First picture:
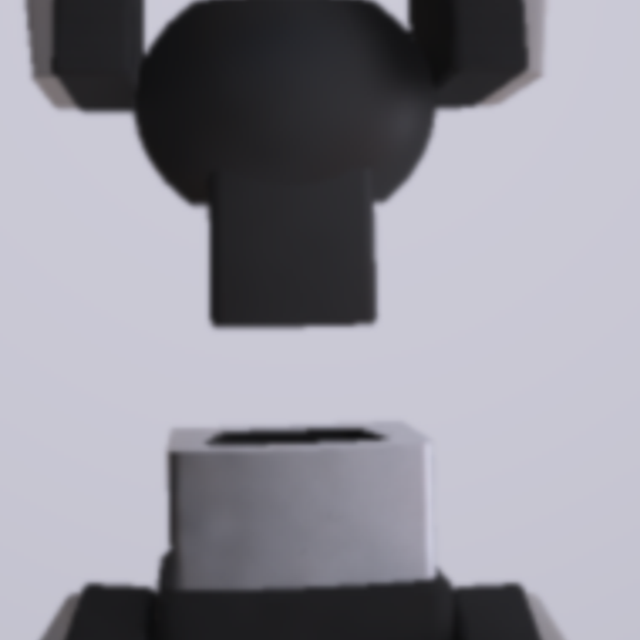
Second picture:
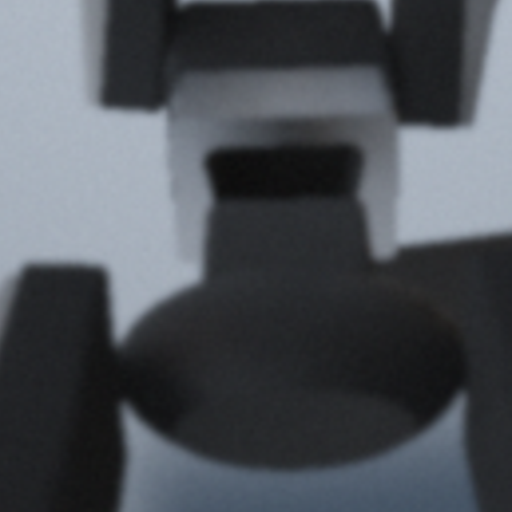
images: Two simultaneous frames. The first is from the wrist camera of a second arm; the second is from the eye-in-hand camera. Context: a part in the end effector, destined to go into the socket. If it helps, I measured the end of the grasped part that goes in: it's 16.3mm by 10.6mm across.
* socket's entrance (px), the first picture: (294, 436)
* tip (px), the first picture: (291, 326)
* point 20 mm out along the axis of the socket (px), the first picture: (289, 240)
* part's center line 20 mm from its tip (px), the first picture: (286, 129)
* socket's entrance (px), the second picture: (285, 191)
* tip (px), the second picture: (287, 240)
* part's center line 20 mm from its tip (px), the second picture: (291, 346)
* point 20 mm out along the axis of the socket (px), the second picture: (288, 283)
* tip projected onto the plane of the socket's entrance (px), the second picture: (285, 191)
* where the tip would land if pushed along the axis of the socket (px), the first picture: (294, 436)
